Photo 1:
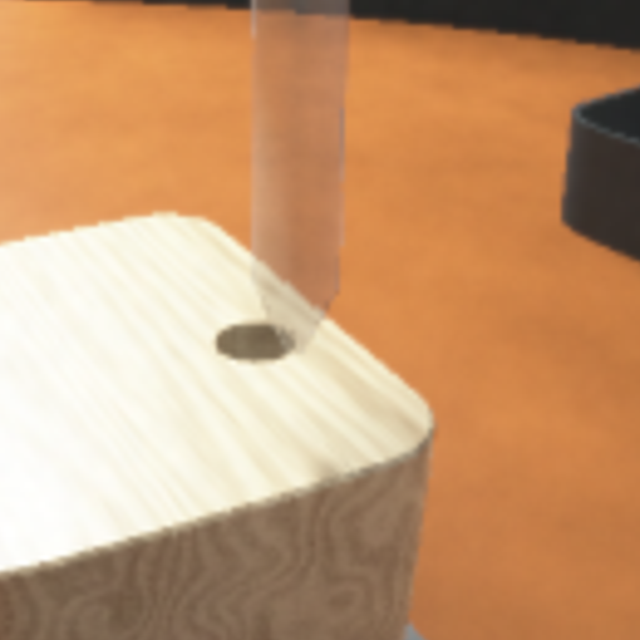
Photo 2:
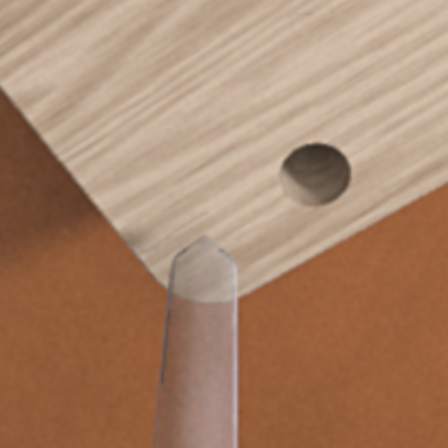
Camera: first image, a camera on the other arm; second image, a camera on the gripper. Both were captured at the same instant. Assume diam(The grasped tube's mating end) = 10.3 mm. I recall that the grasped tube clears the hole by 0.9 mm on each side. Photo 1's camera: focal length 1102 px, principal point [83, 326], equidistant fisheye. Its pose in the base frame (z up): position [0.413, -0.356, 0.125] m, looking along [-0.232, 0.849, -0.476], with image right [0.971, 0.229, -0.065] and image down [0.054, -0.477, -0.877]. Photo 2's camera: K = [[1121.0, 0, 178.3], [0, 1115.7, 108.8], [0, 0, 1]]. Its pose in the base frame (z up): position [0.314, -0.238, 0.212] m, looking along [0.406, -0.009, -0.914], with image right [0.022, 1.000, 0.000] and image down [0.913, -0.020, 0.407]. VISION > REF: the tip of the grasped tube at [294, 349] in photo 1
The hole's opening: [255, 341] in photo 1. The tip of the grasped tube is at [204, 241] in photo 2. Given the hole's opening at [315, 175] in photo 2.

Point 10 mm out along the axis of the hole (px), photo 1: [255, 279]
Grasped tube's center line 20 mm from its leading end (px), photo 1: [298, 204]
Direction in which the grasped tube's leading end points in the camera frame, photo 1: [0.07, 0.85, 0.52]
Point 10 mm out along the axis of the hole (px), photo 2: [322, 204]
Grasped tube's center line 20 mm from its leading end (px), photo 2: [201, 313]
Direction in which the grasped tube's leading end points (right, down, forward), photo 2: [0.05, -0.41, 0.91]
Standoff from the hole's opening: 9.7 mm
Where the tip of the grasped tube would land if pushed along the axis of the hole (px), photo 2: [203, 212]
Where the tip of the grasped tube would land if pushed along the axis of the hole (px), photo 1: [292, 415]
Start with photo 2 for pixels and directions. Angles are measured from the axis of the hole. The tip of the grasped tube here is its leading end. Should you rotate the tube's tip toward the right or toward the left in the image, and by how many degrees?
Toward the left, 2.7°
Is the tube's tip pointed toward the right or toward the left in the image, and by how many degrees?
Toward the right, 2.7°
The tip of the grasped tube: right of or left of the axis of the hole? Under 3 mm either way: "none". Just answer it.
Left
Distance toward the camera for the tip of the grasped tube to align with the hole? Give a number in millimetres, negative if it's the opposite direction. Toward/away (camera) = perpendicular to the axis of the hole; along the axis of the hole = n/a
4.2
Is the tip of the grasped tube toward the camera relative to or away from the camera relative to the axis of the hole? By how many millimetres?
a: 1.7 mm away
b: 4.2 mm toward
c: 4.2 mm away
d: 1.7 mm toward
c
